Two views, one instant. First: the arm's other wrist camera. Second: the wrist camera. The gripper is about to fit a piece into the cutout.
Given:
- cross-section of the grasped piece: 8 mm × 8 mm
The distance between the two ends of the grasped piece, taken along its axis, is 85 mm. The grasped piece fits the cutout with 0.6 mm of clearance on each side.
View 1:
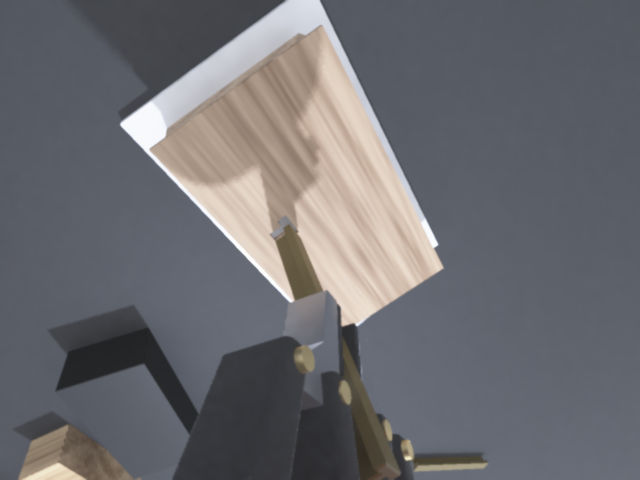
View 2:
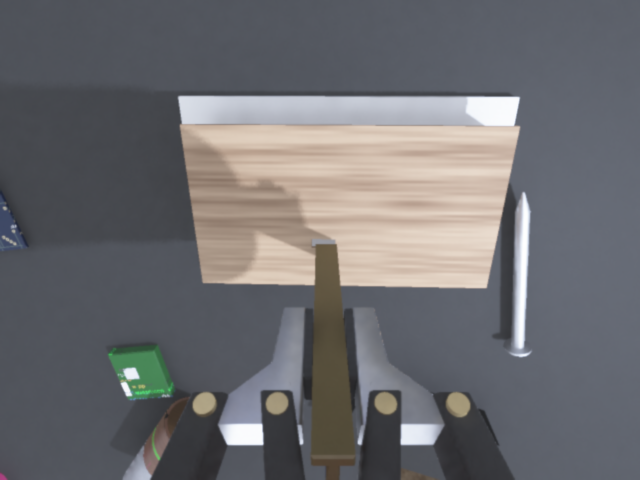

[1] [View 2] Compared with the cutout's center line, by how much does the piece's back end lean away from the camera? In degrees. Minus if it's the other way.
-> 1
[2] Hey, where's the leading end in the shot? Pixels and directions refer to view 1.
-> (285, 236)
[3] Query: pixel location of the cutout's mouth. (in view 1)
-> (282, 230)
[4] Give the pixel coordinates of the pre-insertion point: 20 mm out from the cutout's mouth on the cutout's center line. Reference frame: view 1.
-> (294, 261)
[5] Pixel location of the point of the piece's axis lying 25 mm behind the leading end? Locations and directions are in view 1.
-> (302, 280)
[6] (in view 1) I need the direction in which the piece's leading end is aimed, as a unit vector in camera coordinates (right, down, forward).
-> [-0.27, -0.55, 0.79]
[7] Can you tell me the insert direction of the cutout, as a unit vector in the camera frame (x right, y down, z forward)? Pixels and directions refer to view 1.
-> [-0.28, -0.52, 0.81]
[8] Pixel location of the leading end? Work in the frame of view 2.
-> (326, 253)
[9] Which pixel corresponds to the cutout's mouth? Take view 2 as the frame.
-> (323, 250)
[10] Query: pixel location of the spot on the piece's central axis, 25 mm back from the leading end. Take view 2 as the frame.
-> (327, 289)
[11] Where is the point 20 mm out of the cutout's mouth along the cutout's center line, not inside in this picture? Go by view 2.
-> (321, 275)
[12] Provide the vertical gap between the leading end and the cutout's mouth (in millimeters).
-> 2.9
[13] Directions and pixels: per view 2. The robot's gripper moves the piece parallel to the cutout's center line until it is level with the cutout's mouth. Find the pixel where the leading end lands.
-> (326, 249)
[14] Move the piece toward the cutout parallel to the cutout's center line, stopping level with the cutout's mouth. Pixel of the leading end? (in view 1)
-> (284, 232)
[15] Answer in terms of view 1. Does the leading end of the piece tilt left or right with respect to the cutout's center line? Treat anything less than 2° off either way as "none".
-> none
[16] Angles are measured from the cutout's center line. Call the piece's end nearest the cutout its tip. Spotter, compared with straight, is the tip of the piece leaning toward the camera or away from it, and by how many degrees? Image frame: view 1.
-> Toward the camera, 2°
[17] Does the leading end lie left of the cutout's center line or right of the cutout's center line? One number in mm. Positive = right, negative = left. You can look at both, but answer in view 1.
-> 0.4
